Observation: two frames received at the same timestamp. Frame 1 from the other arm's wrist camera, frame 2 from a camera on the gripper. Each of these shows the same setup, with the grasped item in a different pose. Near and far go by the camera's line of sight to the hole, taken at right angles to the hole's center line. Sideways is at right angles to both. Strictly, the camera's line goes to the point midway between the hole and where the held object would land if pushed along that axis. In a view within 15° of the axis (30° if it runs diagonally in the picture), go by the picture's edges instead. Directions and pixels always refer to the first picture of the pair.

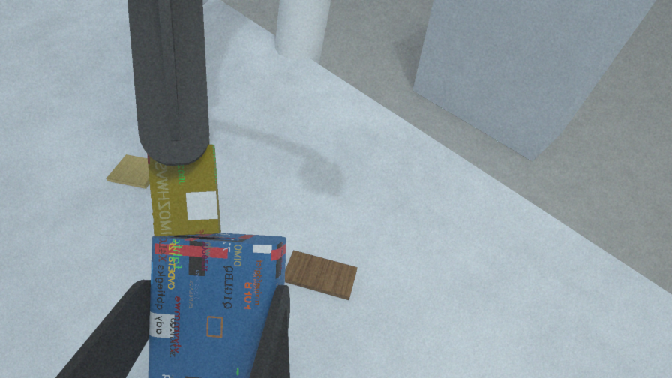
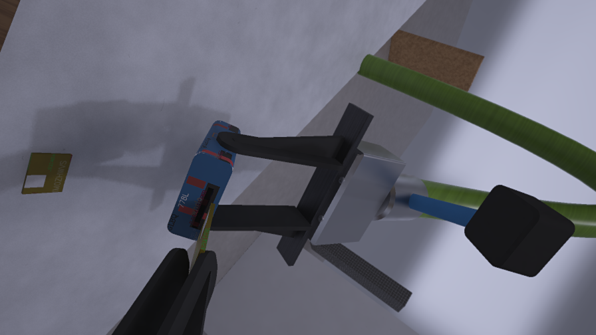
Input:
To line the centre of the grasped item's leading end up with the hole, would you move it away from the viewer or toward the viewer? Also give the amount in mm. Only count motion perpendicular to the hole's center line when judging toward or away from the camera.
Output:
away, 1.2 mm

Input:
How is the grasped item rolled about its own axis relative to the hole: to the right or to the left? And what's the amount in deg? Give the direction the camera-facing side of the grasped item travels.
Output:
right, 2.7°

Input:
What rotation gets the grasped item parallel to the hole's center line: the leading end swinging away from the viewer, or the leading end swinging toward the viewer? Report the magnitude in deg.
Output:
toward, 0.1°

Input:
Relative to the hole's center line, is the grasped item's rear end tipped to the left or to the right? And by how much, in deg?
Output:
left, 5.7°

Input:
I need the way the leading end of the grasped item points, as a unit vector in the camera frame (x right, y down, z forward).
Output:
[0.05, 1.00, 0.07]

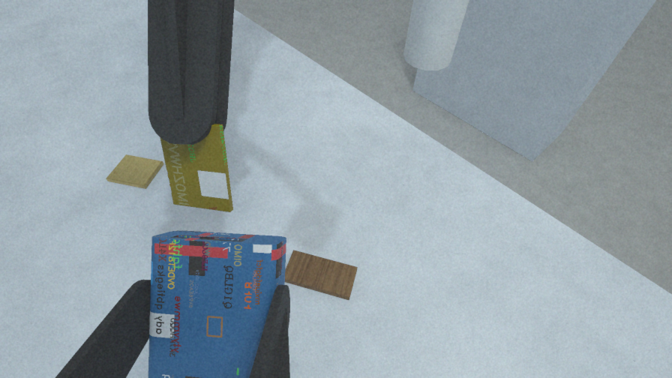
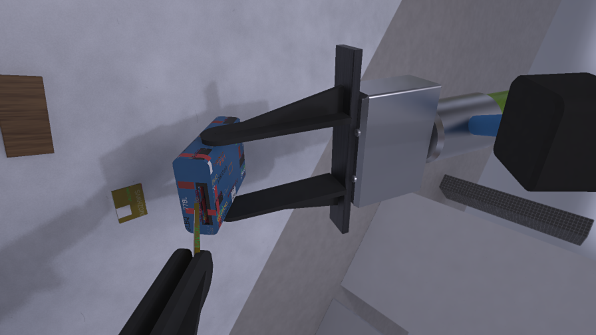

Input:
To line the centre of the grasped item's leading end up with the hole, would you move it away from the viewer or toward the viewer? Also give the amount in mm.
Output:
toward, 0.9 mm

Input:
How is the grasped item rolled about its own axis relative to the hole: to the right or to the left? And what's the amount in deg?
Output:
left, 8.6°

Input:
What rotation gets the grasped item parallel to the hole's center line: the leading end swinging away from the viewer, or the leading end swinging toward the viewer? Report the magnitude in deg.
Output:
toward, 20.5°

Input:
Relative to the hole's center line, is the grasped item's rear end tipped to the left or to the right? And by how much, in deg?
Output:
left, 9.2°

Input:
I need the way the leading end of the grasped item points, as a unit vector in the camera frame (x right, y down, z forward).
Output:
[-0.01, 0.91, 0.41]

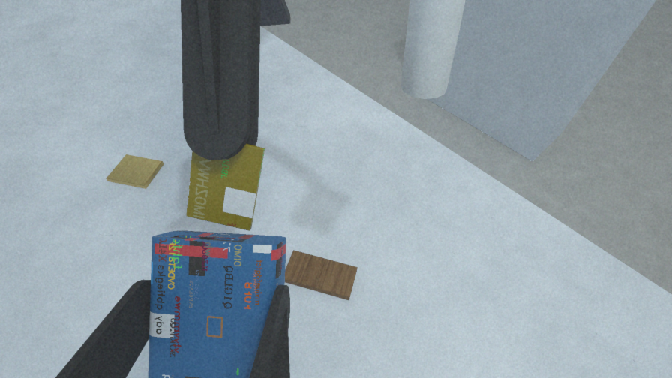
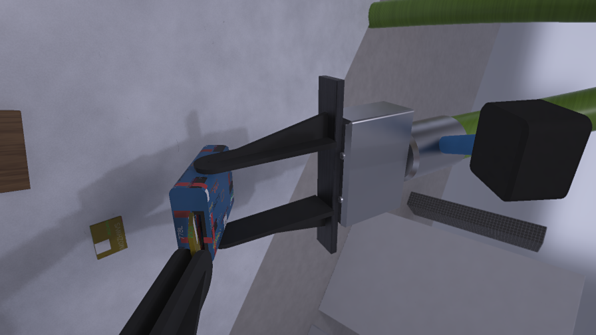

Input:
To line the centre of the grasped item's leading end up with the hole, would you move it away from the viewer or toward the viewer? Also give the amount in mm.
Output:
away, 1.6 mm

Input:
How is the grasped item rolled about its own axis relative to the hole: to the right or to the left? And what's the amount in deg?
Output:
right, 5.4°

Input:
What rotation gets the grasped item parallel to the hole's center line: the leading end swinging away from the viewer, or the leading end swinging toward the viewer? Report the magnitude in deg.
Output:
toward, 21.3°

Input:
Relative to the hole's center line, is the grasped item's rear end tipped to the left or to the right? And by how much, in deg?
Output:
right, 4.4°

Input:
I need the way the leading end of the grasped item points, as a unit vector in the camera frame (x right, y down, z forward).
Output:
[-0.23, 0.91, 0.34]

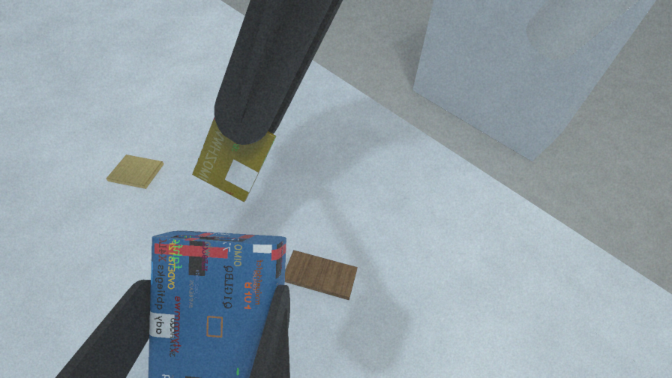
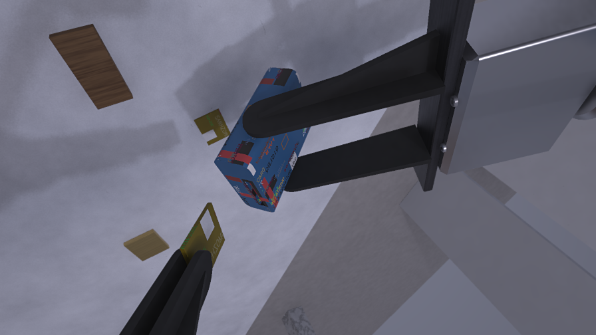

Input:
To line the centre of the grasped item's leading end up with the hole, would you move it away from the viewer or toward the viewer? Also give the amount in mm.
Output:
toward, 14.7 mm

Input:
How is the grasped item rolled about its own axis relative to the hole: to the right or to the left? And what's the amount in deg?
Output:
right, 4.4°

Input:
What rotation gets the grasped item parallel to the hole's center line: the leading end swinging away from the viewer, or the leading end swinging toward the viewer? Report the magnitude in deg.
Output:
toward, 29.9°

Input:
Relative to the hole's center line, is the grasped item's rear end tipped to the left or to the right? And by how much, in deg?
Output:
right, 17.3°

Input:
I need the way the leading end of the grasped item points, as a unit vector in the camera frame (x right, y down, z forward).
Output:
[-0.47, 0.80, 0.37]
